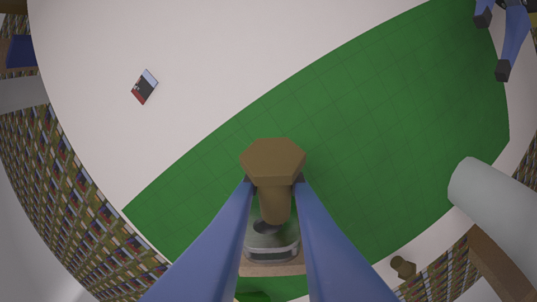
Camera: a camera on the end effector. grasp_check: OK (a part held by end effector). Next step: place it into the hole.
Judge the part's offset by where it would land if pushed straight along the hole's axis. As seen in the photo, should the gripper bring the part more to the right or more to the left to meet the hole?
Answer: It should bring it more to the left.
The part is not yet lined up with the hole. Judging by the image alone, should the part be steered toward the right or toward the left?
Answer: Toward the left
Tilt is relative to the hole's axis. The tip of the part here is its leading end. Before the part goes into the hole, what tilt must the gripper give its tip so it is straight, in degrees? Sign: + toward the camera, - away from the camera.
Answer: +21°
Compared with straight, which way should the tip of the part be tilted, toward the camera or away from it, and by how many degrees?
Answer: Toward the camera, 21°
